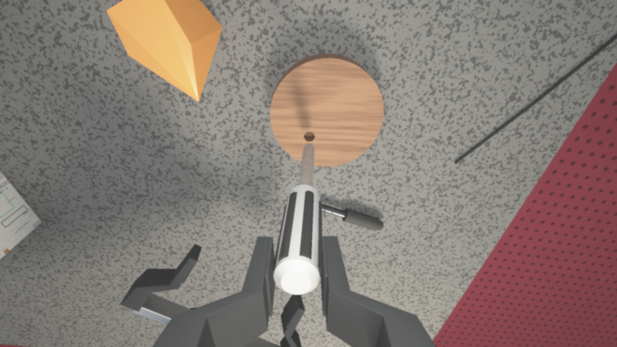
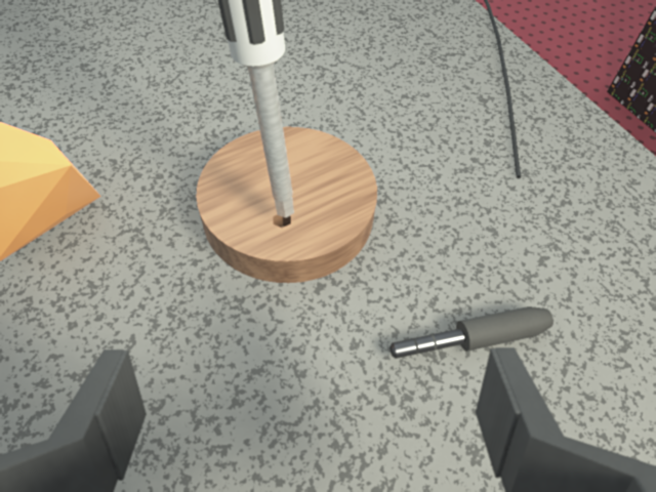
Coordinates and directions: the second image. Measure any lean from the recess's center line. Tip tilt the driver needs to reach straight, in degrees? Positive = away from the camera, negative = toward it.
+3°
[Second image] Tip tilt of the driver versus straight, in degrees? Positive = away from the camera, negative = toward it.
-3°
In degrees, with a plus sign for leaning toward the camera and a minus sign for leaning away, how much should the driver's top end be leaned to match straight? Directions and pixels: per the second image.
+3°
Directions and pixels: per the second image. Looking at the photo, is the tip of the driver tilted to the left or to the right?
To the right.
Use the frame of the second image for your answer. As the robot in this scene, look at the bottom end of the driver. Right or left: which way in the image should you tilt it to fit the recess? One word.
left
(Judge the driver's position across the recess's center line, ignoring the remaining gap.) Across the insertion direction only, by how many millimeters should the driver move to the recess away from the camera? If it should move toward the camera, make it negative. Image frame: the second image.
+3.7 mm
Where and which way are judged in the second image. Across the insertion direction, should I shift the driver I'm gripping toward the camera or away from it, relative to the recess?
I should shift it away from the camera.
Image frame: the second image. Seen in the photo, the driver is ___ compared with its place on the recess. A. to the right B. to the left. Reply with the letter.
A
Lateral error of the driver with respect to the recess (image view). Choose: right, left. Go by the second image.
Right
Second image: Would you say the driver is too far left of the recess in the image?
No
